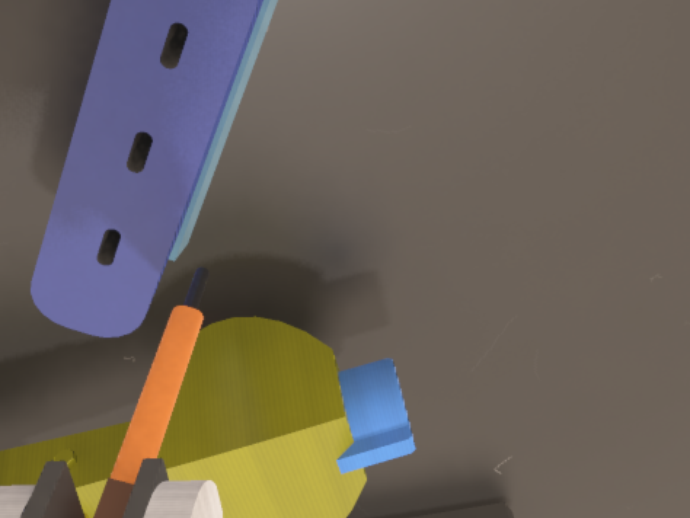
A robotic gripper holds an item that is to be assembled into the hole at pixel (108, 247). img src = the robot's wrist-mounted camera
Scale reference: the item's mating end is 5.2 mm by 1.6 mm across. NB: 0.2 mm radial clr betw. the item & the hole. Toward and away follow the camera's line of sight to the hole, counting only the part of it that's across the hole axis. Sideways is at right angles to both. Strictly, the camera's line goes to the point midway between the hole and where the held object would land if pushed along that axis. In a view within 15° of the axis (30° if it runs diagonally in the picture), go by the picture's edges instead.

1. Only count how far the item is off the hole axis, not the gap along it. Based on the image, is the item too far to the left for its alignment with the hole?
No
